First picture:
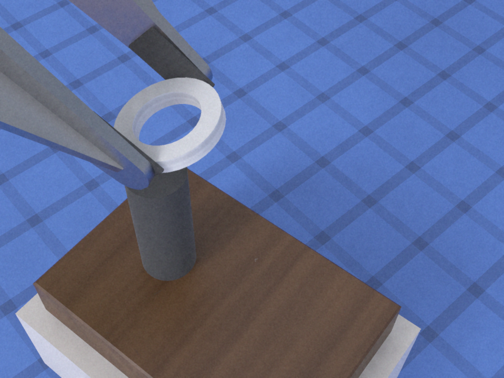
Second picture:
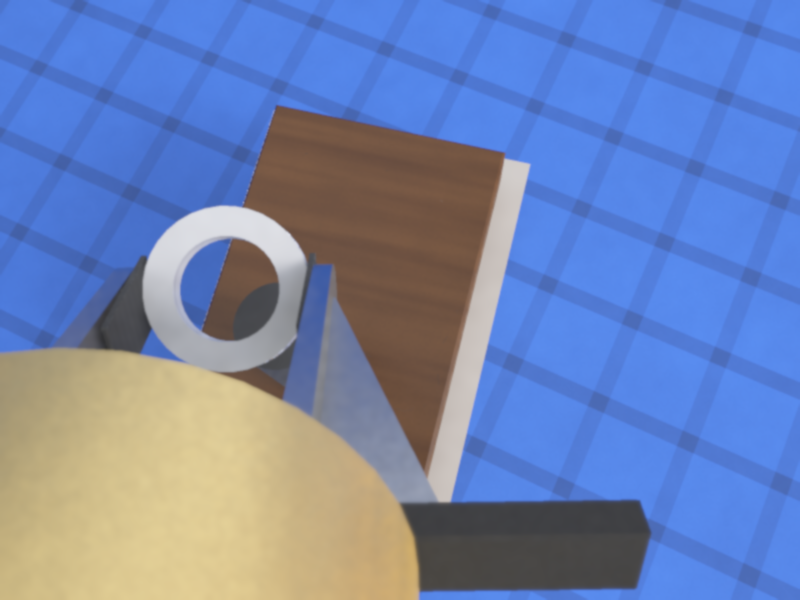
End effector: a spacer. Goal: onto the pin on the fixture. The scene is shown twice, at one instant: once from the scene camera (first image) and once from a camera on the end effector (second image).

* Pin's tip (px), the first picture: (155, 172)
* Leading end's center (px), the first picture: (172, 130)
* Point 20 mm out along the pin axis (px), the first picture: (147, 125)
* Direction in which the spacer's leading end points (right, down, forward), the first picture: [0.24, 0.60, 0.77]
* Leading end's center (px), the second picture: (231, 289)
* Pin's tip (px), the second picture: (277, 325)
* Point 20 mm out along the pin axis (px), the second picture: (253, 300)
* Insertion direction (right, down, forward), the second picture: [0.06, 0.25, 0.97]
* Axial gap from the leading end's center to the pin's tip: 14 mm
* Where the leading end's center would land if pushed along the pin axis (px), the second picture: (249, 307)
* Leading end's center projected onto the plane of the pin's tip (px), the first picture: (176, 161)
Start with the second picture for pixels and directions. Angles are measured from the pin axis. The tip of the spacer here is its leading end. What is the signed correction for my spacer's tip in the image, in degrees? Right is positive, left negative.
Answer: 4°
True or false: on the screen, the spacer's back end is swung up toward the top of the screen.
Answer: False
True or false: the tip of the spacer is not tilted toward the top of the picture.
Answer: False
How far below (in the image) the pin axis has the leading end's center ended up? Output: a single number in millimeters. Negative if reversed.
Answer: -4
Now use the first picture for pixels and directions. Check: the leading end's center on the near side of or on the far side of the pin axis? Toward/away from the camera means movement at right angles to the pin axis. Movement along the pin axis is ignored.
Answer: Far side
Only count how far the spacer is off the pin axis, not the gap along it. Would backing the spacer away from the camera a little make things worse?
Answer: Yes
